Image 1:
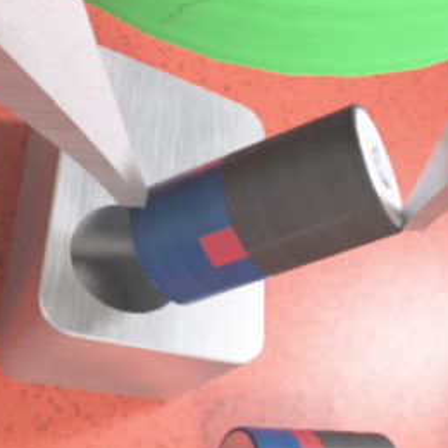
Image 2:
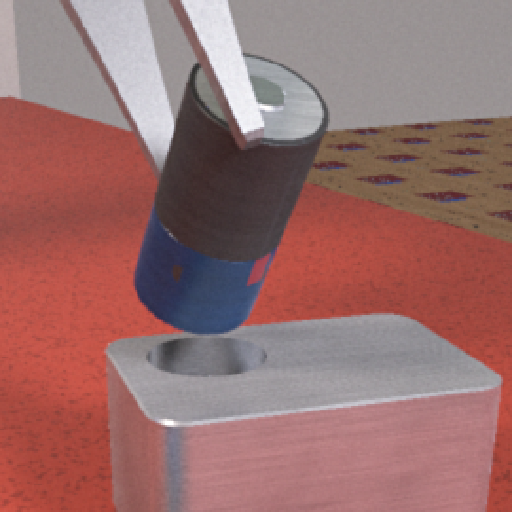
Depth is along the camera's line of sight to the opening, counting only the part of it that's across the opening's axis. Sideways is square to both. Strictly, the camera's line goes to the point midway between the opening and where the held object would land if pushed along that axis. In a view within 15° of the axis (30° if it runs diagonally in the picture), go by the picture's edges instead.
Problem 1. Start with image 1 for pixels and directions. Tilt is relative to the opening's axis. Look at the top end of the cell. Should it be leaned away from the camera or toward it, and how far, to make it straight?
Toward the camera, 25 degrees
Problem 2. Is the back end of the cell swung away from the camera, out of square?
Yes
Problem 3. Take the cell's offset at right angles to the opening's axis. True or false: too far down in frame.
True
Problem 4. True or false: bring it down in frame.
False
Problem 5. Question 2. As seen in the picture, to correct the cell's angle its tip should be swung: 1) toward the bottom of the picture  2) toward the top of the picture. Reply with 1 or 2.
1
